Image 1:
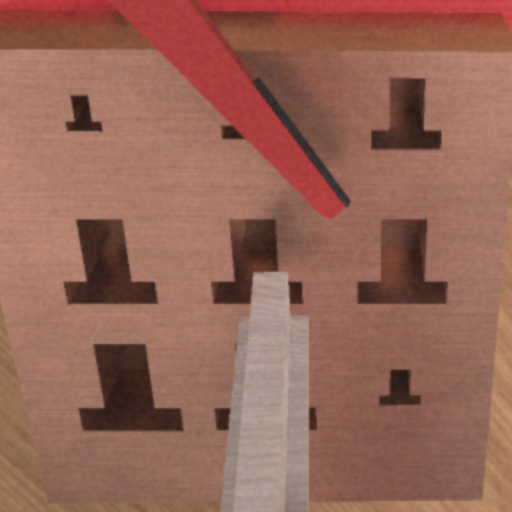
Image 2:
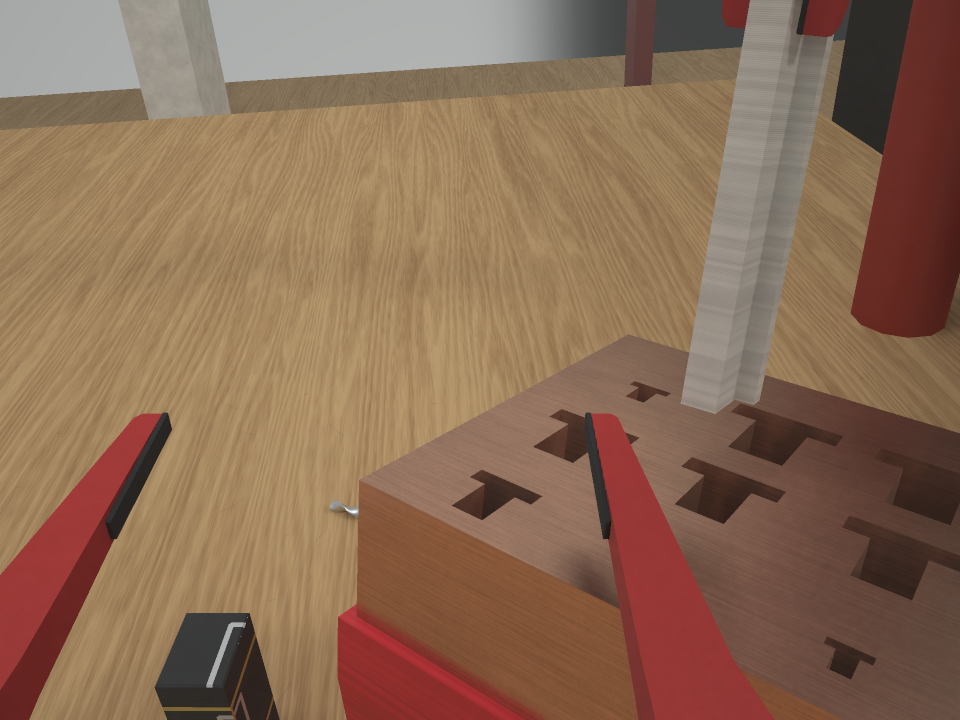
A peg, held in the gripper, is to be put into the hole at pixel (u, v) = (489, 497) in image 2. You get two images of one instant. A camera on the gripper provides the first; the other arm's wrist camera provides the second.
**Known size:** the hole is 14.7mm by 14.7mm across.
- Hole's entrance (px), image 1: (406, 114)
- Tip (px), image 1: (272, 302)
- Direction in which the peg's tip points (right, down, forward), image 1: [-0.06, -0.64, 0.77]
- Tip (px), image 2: (711, 399)
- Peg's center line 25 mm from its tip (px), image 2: (734, 274)
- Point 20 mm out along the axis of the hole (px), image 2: (497, 403)
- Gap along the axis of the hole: 19.3 mm
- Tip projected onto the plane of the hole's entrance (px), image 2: (695, 483)
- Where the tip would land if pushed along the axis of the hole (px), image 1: (278, 262)
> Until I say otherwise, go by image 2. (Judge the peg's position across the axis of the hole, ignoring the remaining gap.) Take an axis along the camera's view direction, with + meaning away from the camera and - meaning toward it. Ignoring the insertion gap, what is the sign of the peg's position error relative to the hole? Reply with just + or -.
+
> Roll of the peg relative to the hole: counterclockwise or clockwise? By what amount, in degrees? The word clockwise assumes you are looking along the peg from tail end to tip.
1° counterclockwise
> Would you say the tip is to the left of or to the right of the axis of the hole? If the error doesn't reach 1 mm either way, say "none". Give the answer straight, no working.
Right
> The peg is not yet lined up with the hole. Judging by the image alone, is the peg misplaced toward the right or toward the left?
Toward the right
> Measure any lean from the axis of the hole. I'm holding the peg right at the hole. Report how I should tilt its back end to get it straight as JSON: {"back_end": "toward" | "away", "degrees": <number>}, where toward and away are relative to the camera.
{"back_end": "toward", "degrees": 4}
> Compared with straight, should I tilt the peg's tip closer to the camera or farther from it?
Farther from the camera.
